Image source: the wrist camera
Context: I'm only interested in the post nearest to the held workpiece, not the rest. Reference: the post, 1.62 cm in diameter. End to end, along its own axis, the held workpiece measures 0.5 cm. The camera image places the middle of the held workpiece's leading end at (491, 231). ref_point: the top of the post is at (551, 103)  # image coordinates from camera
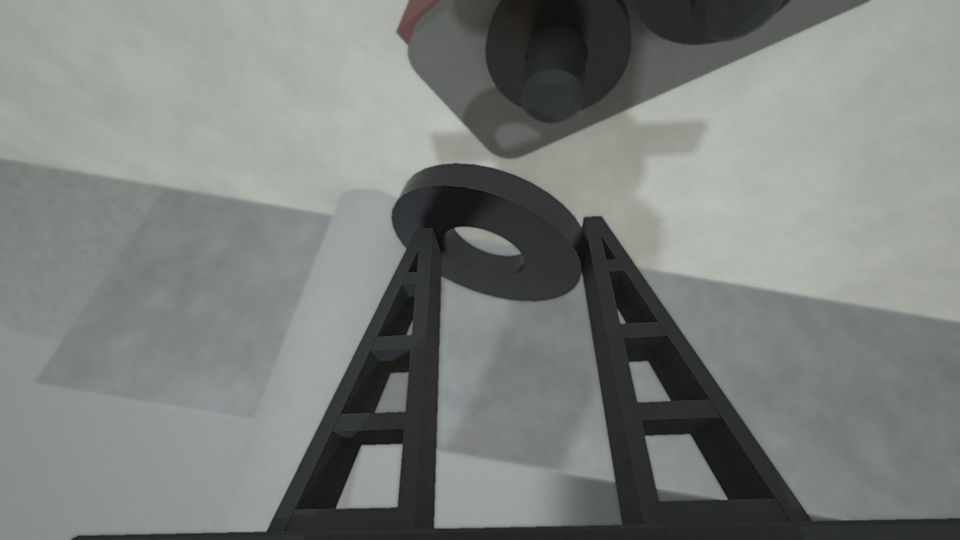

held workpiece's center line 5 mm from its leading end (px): (483, 251)
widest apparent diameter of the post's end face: 49 px
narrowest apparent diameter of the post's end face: 40 px
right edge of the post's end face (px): (575, 105)
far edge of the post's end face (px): (548, 122)
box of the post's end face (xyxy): [527, 82, 576, 122]
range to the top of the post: 11.6 cm
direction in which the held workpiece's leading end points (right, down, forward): [0.32, -0.84, 0.44]
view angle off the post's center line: 38 degrees
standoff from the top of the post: 41.4 mm
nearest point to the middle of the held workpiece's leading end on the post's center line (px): (539, 237)
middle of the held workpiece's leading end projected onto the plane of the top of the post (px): (512, 99)
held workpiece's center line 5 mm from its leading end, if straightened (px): (487, 252)

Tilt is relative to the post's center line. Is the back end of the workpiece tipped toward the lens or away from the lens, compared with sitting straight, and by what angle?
Away from the lens, 2°

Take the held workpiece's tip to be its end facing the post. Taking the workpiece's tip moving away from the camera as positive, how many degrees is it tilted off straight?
-2°
